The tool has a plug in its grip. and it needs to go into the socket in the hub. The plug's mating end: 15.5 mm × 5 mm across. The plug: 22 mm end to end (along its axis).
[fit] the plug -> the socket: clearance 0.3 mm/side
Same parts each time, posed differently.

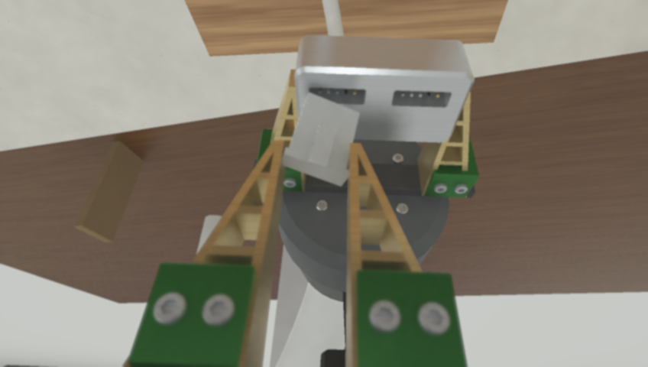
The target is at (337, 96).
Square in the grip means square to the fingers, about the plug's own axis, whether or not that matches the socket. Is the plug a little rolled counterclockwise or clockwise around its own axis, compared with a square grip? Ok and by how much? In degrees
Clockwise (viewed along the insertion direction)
clockwise, 17.4 deg
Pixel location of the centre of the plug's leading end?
(332, 107)

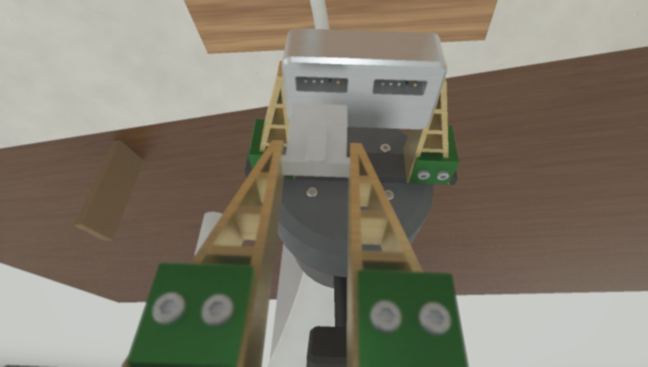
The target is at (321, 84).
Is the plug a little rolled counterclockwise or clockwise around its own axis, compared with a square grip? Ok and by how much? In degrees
0.0 deg
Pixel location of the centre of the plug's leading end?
(319, 110)

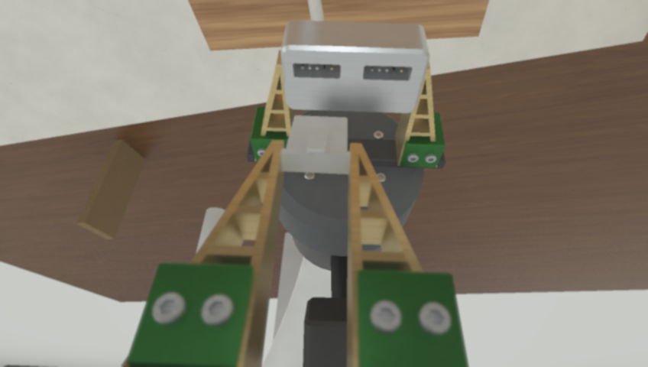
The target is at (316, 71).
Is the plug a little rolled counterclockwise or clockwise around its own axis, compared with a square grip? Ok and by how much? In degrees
clockwise, 0.1 deg
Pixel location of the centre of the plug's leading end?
(320, 123)

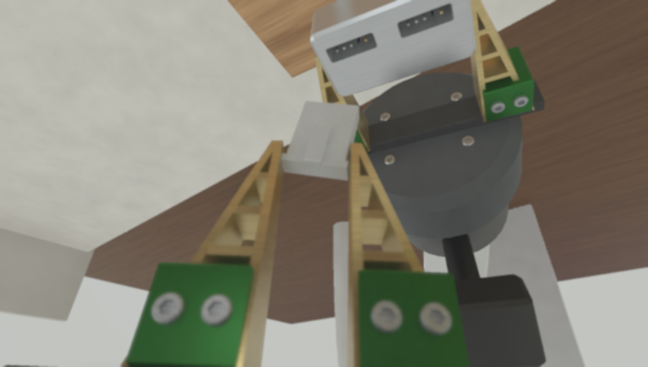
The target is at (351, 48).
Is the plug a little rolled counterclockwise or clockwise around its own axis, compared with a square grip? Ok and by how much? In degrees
counterclockwise, 5.9 deg
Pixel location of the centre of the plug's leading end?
(332, 108)

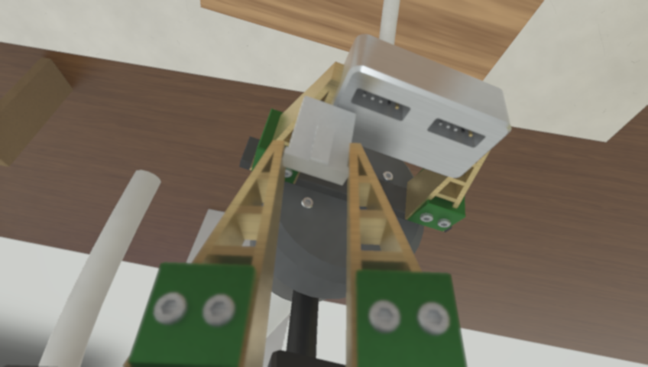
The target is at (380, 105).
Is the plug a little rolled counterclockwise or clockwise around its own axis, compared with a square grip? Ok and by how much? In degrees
clockwise, 17.4 deg
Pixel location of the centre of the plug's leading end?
(328, 110)
